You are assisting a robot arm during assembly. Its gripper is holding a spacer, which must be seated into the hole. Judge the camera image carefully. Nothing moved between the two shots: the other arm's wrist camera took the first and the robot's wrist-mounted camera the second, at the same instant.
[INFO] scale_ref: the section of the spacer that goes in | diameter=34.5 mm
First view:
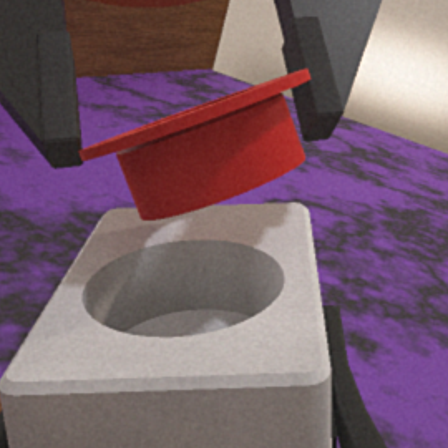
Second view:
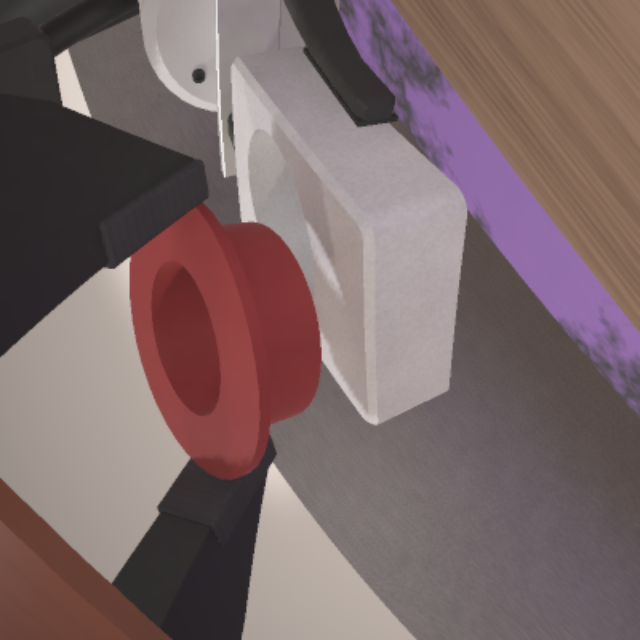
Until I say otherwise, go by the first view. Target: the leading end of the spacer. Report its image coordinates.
(223, 186)
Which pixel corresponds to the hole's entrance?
(185, 281)
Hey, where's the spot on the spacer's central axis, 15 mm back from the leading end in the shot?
(197, 114)
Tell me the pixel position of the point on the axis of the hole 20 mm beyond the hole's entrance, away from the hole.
(176, 175)
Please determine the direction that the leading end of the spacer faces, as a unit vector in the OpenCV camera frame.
[0.33, 0.93, 0.12]
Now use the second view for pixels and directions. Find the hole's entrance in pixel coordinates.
(277, 219)
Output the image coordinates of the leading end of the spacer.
(262, 321)
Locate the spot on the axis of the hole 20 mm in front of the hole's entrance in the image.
(182, 248)
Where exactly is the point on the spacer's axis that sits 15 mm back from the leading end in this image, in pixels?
(189, 337)
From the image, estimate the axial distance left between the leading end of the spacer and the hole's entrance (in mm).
11 mm
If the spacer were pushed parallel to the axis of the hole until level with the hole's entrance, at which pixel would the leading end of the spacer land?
(317, 301)
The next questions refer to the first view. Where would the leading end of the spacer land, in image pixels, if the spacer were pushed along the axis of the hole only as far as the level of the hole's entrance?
(226, 237)
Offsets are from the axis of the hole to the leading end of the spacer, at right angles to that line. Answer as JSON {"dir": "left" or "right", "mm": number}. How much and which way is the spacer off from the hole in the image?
{"dir": "right", "mm": 8}
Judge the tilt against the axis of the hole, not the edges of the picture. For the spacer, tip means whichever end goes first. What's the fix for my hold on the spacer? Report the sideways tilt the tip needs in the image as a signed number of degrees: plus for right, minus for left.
-16°
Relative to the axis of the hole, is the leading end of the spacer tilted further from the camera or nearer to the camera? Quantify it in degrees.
nearer, 12°
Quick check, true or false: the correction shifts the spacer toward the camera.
True
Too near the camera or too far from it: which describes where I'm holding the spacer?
Too far from it.
